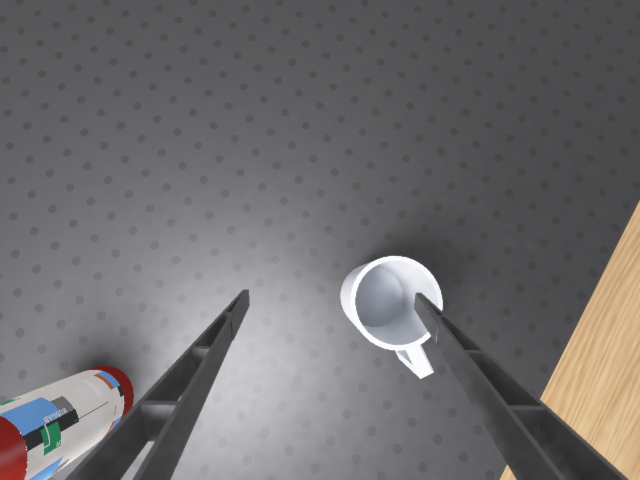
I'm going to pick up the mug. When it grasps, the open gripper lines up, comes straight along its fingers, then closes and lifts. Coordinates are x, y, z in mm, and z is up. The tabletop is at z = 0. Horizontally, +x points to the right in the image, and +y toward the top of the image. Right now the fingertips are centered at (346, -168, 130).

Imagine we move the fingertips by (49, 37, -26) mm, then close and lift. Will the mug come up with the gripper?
No

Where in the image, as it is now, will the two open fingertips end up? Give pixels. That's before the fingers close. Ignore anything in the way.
(325, 245) and (465, 247)

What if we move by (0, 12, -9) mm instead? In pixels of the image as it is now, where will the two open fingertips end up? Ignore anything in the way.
(253, 278) and (409, 281)

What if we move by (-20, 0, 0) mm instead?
(217, 297) and (382, 300)

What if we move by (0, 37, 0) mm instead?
(251, 240) and (411, 243)

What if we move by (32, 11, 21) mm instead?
(296, 279) and (480, 283)
